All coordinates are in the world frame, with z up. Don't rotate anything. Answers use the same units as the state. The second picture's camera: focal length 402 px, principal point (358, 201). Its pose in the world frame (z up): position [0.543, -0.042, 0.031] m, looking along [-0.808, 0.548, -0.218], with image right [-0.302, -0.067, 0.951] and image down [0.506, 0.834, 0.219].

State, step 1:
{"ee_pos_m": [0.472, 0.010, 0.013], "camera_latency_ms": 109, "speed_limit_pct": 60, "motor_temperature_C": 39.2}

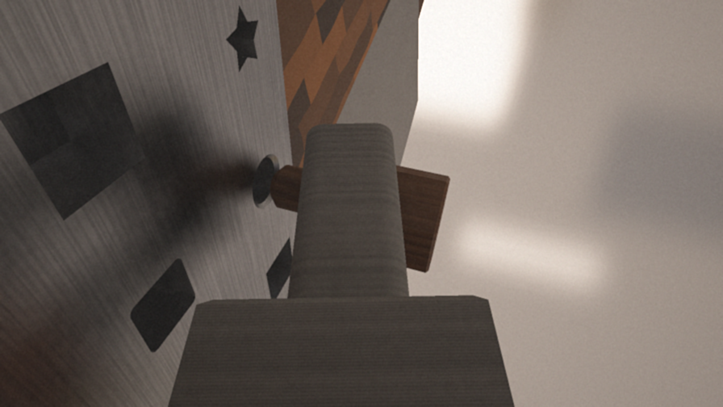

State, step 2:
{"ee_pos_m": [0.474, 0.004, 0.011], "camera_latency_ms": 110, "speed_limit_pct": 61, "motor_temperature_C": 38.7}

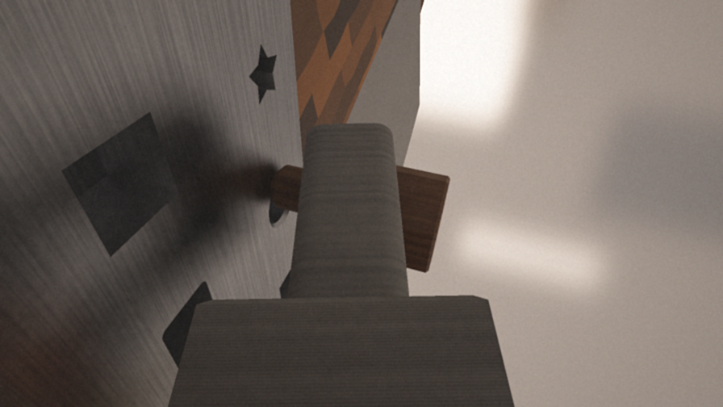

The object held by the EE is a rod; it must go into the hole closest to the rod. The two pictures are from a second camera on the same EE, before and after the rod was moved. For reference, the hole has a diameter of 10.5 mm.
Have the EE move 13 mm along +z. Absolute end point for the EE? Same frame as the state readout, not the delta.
[0.474, 0.004, 0.024]

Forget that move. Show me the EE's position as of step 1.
[0.472, 0.010, 0.013]

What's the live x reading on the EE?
0.474
